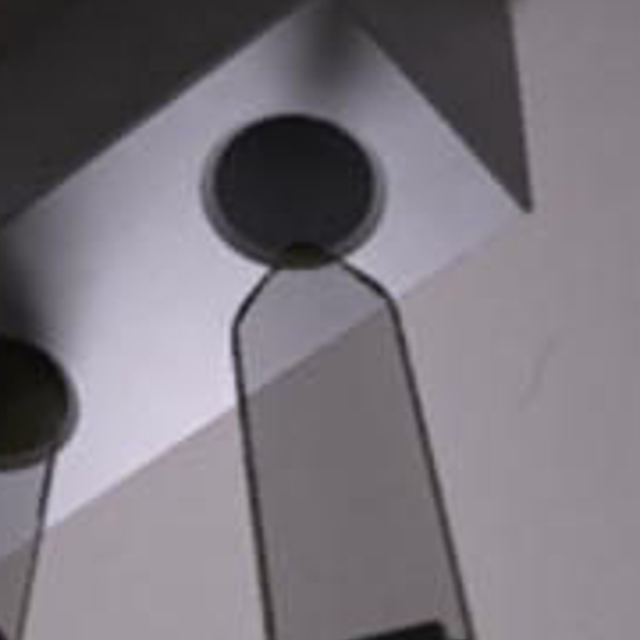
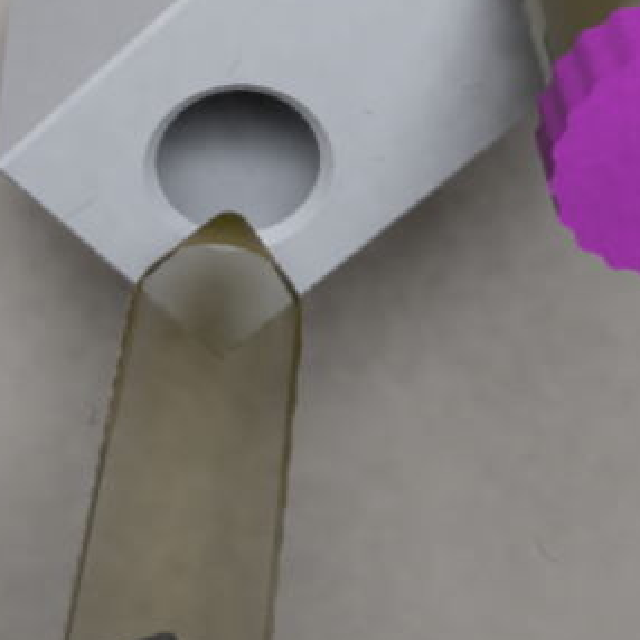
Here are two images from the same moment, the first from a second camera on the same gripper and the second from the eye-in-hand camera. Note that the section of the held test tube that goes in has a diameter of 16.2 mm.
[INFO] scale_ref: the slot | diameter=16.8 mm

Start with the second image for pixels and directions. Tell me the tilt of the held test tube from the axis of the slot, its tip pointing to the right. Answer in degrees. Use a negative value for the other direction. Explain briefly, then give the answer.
Tip at (229, 228)
50 mm back along its center line: (177, 577)
If it were straight, that would be at (248, 559)
The difference has a component of 72.4 px to the left
At about 12.55 px/mm, that's 72.4 / 12.55 = 5.8 mm
Its tail end leans asin(5.8 / 50) = 7° that way, so its tip points to the right
So: 7
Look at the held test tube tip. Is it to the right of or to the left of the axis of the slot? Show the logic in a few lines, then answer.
Tip at (229, 228), slot at (238, 169)
Gap along the axis ≈ 12.0 mm
Pushed straight in, it lands at (226, 166)
Its miss has a component of 12.2 px to the left
Scale that way ≈ 9.85 px/mm
Offset = 12.2 / 9.85 = 1.2 mm
So: left
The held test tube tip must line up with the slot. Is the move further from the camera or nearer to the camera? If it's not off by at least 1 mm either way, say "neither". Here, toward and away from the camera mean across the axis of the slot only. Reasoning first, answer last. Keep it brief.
The second image: tip at (229, 228), slot at (238, 169)
The first image: tip at (302, 258), slot at (293, 191)
Let g be the gap along the axis, d the offset away from the second image's camera, and s the offset to the right in the second image
s ≈ -1.2 mm
In the second image it looks 5.6 mm out along the axis: 0.5 g + 0.87 d = 5.6
In the first image it looks 6.5 mm out along the axis: 0.51 g - 0.86 d + 0.04 s = 6.5
Solving: g = 12.0 mm, d = -0.5 mm
So: neither
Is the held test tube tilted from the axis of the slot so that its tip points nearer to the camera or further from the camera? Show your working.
If it were straight, the held test tube would be seen about 32° from end-on
It's seen about 34° from end-on
Its tail end leans 34 - 32 = 2° further from the camera, so its tip points nearer to the camera
So: nearer
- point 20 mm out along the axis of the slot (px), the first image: (287, 299)
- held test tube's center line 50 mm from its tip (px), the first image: (358, 573)
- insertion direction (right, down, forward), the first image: [0.00, -0.60, 0.80]
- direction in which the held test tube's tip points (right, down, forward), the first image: [-0.12, -0.57, 0.81]
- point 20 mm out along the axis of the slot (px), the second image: (245, 276)
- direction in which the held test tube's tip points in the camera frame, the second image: [0.11, -0.63, 0.77]
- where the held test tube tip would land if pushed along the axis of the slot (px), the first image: (305, 195)
